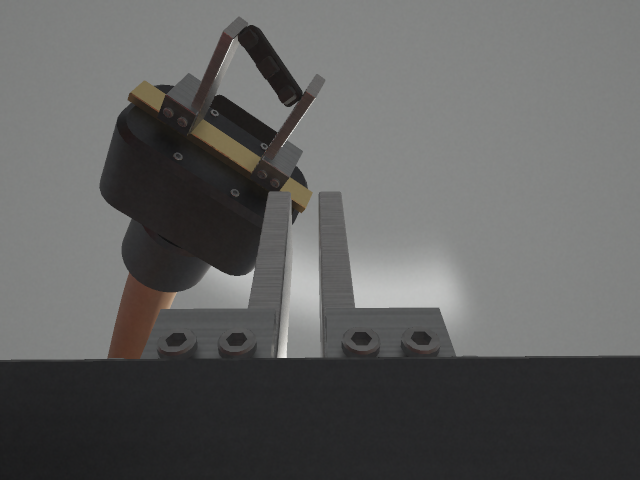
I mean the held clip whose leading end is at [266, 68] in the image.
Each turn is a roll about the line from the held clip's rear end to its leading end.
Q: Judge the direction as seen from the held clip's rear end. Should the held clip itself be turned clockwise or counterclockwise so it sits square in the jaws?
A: clockwise
